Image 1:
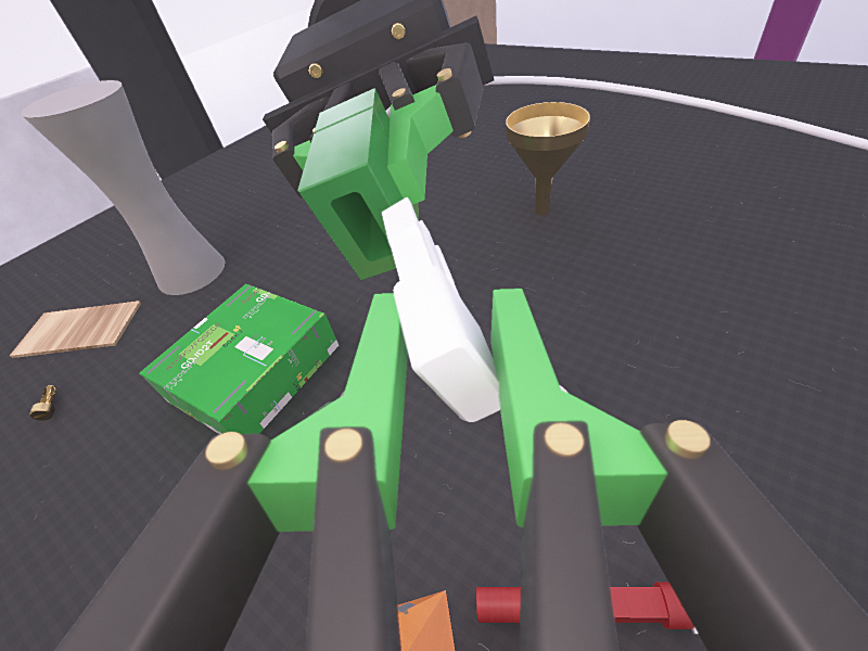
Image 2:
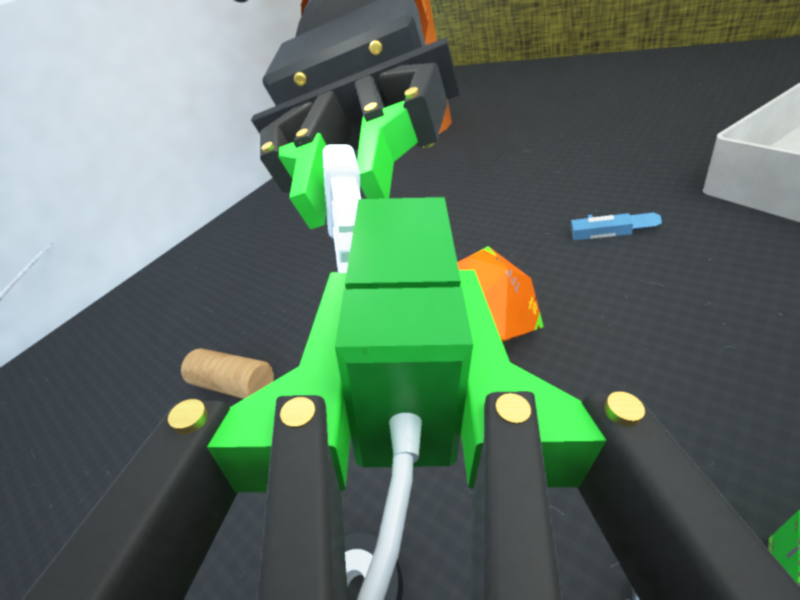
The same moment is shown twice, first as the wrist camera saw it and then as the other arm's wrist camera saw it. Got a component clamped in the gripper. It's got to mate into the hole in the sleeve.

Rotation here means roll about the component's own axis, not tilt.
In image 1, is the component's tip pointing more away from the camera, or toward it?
away
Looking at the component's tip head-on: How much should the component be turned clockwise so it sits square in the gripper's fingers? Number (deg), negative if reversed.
-24
